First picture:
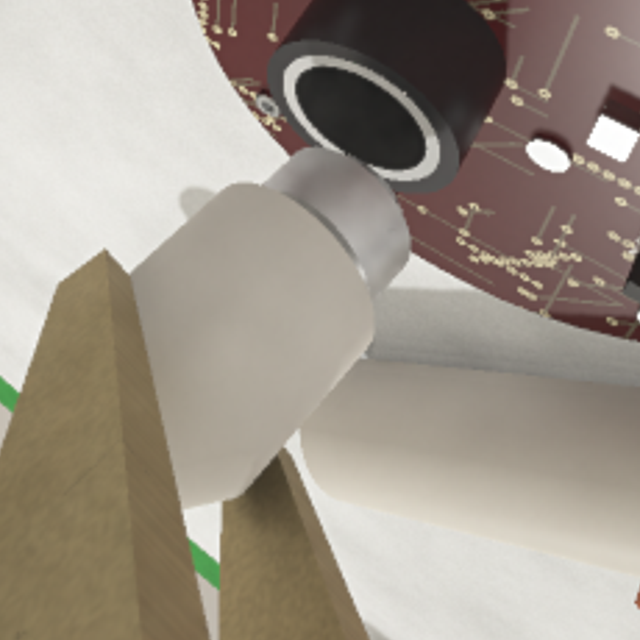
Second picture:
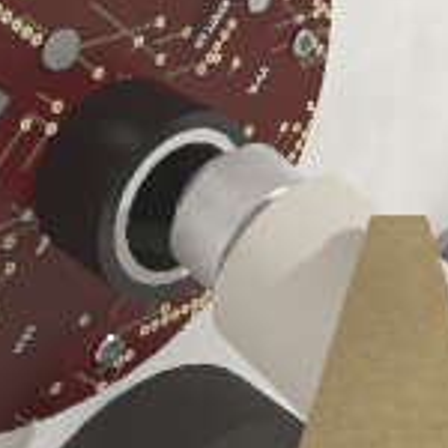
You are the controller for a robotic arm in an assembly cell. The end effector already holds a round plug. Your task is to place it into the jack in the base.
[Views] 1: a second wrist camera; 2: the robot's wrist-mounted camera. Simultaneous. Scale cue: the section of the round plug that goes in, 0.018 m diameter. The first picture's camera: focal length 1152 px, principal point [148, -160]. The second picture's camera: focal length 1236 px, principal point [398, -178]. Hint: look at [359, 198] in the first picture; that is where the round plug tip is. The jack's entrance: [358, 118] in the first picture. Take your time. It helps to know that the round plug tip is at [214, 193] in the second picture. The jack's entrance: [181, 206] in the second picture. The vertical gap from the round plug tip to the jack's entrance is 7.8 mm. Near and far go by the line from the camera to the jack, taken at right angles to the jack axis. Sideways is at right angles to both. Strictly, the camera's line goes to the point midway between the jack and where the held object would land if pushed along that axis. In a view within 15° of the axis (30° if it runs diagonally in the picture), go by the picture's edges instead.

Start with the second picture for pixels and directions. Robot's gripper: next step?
Tilt the round plug's tail end 9° toward the top of the picture and 9° toward the viewer, pivoting on its leading end. Move the round plug 3.5 mm toward the bottom of the picture and 4.3 mm away from the viewer. Then push it straight in.
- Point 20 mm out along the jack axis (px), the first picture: [280, 245]
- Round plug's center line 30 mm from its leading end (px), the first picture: [197, 363]
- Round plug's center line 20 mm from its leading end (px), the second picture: [318, 286]
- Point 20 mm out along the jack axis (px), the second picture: [281, 267]
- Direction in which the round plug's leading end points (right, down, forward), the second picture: [-0.72, -0.39, 0.58]
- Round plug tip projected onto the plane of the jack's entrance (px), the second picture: [176, 171]
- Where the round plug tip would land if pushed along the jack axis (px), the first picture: [387, 150]
